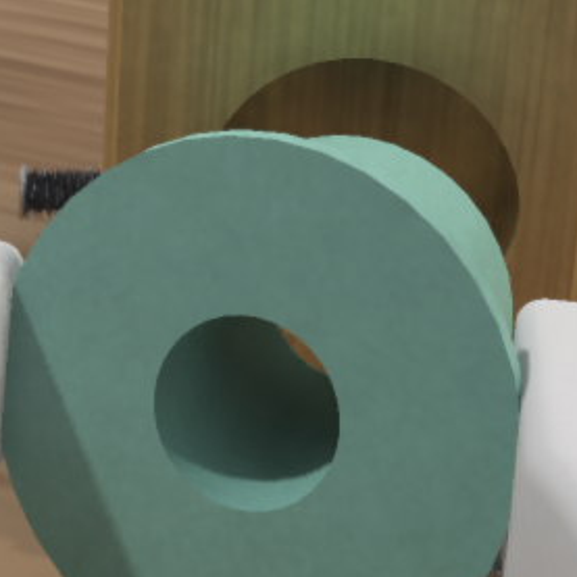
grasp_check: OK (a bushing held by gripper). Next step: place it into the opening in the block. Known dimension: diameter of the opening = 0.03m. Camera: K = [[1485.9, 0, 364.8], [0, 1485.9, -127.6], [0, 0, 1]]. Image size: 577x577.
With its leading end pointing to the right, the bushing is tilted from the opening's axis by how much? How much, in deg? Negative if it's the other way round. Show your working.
Leading end at [348, 300]
20 mm back along its center line: [272, 383]
If it were straight, that would be at [326, 442]
The difference has a component of 62.4 px to the left
At about 13.81 px/mm, that's 62.4 / 13.81 = 4.5 mm
Its tail end leans asin(4.5 / 20) = 13° that way, so its leading end points to the right
Answer: 13
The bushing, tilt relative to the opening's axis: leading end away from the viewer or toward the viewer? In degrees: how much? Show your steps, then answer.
Leading end at [348, 300]
20 mm back along its center line: [272, 383]
If it were straight, that would be at [326, 442]
The difference has a component of 42.0 px toward the viewer
At about 12.19 px/mm, that's 42.0 / 12.19 = 3.4 mm
Its tail end leans asin(3.4 / 20) = 10° that way, so its leading end points away from the viewer
Answer: 10° away
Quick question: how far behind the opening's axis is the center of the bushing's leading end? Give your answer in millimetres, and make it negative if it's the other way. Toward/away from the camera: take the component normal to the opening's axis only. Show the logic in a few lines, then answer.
Leading end at [348, 300], opening at [360, 208]
Gap along the axis ≈ 13.5 mm
Pushed straight in, it lands at [360, 227]
Its miss has a component of 18.5 px away from the viewer
Scale that way ≈ 9.73 px/mm
Offset = 18.5 / 9.73 = 1.9 mm
Answer: 1.9
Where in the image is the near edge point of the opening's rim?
[383, 60]
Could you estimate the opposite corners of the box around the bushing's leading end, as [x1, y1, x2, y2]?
[193, 135, 512, 465]
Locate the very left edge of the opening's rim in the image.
[203, 182]
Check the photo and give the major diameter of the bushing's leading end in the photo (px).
339
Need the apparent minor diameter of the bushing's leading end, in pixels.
308
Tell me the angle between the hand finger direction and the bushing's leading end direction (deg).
16
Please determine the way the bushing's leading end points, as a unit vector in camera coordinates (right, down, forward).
[0.26, -0.02, 0.96]
